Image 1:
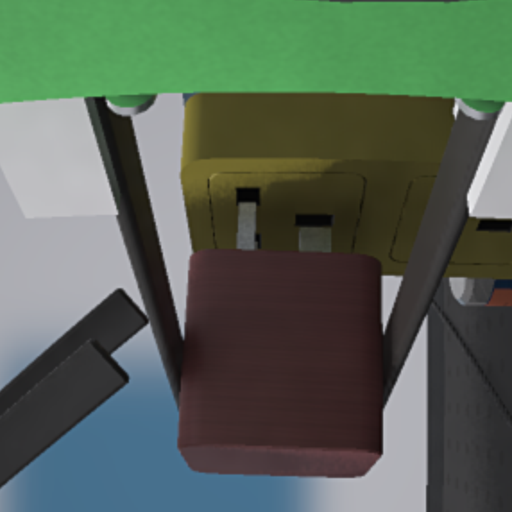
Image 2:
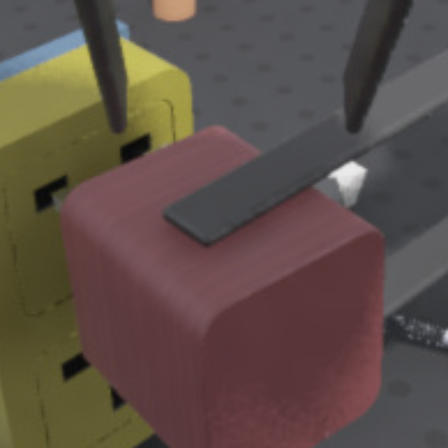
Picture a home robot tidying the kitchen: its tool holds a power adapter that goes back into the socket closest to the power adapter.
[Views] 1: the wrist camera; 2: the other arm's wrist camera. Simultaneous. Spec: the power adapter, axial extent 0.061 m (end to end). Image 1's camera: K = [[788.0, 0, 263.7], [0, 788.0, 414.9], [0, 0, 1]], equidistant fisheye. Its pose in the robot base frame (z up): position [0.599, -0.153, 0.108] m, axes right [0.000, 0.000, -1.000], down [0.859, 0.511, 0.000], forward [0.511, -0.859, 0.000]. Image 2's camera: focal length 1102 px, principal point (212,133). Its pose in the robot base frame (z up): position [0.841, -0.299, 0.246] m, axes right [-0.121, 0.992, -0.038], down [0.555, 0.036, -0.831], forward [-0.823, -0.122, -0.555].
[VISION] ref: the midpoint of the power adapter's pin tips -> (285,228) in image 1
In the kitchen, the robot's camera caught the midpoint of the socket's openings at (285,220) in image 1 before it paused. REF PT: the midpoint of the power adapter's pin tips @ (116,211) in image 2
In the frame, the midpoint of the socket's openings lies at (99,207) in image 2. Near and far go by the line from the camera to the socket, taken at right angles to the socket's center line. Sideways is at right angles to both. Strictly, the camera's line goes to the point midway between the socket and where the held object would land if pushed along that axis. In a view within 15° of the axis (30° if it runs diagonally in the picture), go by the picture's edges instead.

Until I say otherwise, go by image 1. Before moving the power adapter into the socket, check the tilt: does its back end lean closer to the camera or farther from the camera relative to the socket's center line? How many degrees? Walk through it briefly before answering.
If it were straight, the power adapter would be seen about 58° from end-on
It's seen about 64° from end-on
Its back end leans 64 - 58 = 6° farther from the camera, so its tip points closer to the camera
Answer: 6° farther

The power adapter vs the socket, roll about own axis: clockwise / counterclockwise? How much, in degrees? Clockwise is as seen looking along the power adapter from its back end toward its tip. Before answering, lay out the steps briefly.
Across its tip, its midline runs from (240,226) to (330,229)
Matched to the socket, that would run from (240,226) to (330,229)
So it's rolled about 0°
Answer: 0°

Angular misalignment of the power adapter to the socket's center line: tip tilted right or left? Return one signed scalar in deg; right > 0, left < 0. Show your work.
Tip at (285,228)
50 mm back along its center line: (280,419)
If it were straight, that would be at (288,413)
The difference has a component of 7.9 px left
At about 4.27 px/mm, that's 7.9 / 4.27 = 1.9 mm
Its back end leans asin(1.9 / 50) = 2° that way, so its tip points right
Answer: 2

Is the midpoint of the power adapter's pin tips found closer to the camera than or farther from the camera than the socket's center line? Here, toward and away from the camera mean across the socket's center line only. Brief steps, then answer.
Image 1: tip at (285,228), socket at (285,220)
Image 2: tip at (116,211), socket at (99,207)
Let g be the gap along the axis, d the offset away from image 1's camera, and s the offset to the right in image 1
s ≈ 0.0 mm
In image 1 it looks 2.0 mm out along the axis: 0.85 g + 0.53 d = 2.0
In image 2 it looks 3.3 mm out along the axis: 0.74 g - 0.37 d + 0.56 s = 3.3
Solving: g = 3.5 mm, d = -1.9 mm
Answer: closer

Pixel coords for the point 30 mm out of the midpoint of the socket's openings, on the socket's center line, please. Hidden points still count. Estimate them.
(287,324)

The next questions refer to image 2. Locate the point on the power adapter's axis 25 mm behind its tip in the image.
(183,267)

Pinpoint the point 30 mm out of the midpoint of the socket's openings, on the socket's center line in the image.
(190,273)

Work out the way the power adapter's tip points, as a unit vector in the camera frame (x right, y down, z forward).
[-0.59, -0.40, 0.70]

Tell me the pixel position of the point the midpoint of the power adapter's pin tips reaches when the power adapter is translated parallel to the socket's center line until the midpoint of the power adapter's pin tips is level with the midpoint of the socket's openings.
(106,203)

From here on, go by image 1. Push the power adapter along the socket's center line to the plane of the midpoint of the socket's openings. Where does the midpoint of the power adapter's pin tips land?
(285,216)

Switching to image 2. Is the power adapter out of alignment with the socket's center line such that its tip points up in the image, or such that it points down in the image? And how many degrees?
3° up

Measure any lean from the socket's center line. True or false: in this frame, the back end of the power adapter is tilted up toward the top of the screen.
False
